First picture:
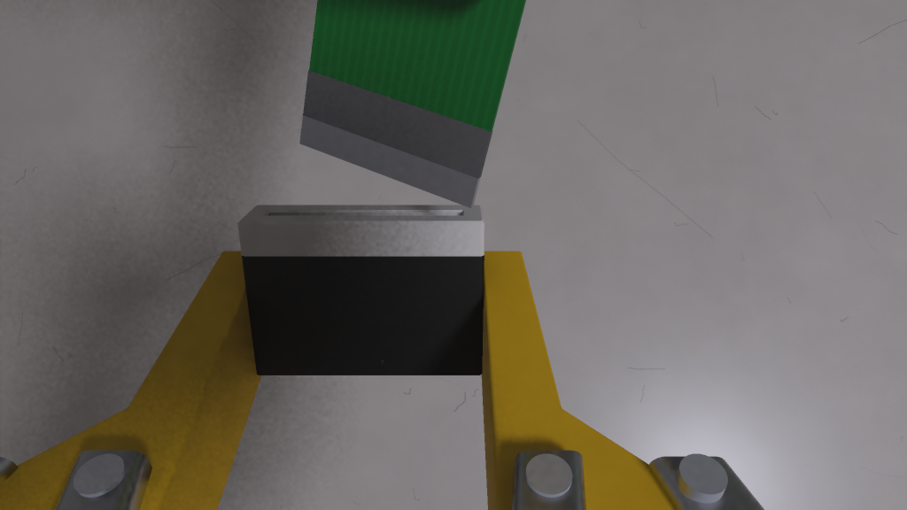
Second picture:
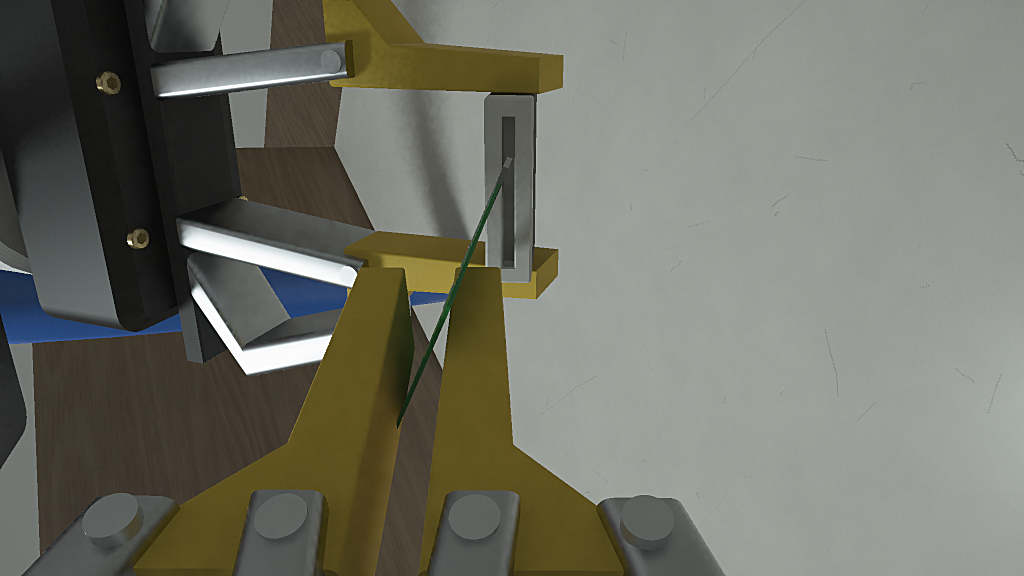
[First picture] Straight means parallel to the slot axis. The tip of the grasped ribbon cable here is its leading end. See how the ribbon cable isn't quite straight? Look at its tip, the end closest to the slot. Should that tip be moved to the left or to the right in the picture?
Right
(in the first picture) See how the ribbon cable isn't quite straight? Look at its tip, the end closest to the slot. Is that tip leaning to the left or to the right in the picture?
Left
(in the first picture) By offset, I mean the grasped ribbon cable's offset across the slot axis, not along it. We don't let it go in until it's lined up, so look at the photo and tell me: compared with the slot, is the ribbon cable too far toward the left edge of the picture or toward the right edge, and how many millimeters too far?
Toward the right edge, 2.7 mm
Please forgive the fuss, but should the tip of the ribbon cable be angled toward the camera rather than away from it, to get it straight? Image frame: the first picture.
Yes
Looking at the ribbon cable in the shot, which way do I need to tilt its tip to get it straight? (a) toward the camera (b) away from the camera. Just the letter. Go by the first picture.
a
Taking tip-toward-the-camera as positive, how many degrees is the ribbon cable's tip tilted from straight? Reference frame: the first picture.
-7 degrees
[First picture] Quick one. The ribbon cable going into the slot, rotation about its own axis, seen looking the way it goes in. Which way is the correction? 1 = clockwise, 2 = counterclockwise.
2
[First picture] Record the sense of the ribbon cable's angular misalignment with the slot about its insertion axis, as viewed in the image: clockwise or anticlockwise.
clockwise
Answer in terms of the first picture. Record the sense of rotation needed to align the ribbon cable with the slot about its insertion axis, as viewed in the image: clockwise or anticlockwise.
anticlockwise
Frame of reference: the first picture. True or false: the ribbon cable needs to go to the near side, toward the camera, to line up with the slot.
False
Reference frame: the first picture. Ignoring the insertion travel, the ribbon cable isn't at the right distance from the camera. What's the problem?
It's too close to the camera.
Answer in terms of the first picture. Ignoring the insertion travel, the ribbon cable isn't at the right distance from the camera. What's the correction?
Move it farther from the camera.
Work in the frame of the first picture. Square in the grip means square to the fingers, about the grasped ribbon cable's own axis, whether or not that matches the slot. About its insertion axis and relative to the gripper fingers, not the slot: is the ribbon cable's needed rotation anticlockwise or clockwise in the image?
anticlockwise
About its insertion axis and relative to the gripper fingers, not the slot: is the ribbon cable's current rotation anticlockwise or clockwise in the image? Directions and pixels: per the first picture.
clockwise
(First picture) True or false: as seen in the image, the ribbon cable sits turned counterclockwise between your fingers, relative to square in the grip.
False
